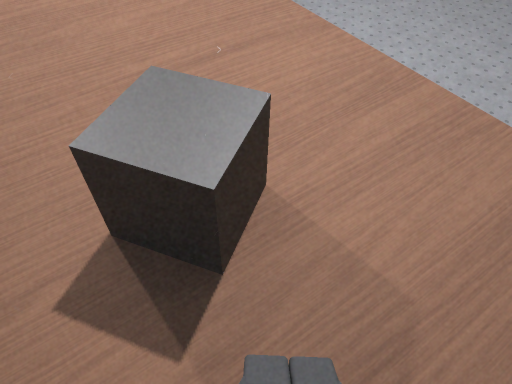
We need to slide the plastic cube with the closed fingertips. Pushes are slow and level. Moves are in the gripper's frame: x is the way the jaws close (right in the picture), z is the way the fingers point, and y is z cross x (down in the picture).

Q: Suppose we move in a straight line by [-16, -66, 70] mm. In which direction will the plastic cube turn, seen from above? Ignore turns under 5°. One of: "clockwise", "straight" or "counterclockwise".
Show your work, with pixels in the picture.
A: The push goes from [287, 372] to [241, 113].
In the picture, it goes mostly up.
The center of mass is at [186, 168]. Projected to the push's height, it's at [182, 144].
The push's line passes right of the center of mass.
Pushing up, right of the center of mass, turns it counterclockwise.
Answer: counterclockwise

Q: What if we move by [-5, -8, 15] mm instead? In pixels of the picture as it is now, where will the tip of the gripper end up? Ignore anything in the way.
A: [267, 311]
